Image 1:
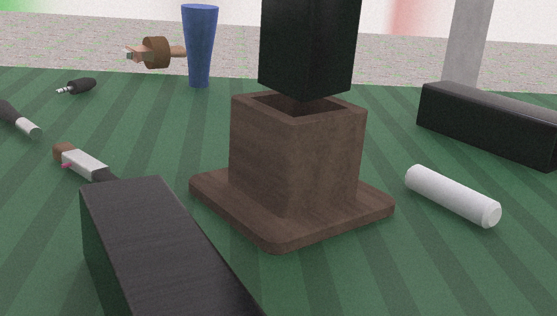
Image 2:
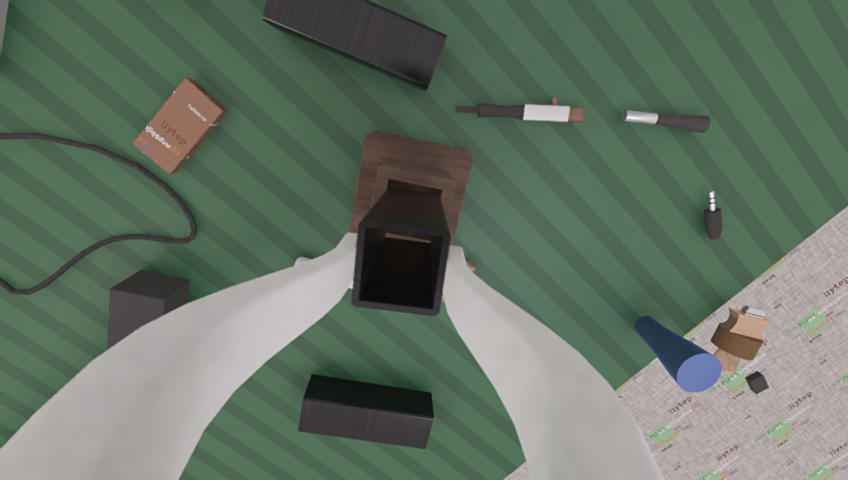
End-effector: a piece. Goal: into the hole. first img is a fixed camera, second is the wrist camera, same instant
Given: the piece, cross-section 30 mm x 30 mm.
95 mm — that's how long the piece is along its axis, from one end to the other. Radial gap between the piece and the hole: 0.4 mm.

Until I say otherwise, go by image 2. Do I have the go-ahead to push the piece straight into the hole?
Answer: Not yet. Swing the piece's rear end 3 degrees right and 4 degrees down in the image, pivoting on its tip. Turn it 5 degrees clockwise, as seen from its rear end. Shift the piece 2.3 mm up in the image. Then guide it straight in.

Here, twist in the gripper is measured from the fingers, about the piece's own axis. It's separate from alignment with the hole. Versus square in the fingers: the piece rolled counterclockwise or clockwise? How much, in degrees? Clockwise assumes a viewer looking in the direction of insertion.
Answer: 0 degrees
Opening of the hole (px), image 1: [299, 102]
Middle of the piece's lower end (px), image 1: [303, 85]
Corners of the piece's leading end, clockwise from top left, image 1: [255, 81], [304, 70], [352, 89], [303, 103]
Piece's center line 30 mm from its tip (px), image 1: [310, 16]
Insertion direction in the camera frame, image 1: [-0.07, 0.92, 0.37]
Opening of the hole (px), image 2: [410, 210]
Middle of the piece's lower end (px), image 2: [410, 217]
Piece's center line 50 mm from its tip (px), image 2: [406, 238]
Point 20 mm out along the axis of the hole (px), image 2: [410, 219]
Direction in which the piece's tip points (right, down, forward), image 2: [0.00, -0.23, 0.97]
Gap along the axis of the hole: 7.3 mm
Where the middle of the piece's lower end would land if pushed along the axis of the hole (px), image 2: [410, 214]
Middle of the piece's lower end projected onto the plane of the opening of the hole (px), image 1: [302, 101]

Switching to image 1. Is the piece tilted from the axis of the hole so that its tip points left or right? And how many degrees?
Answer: 0 degrees
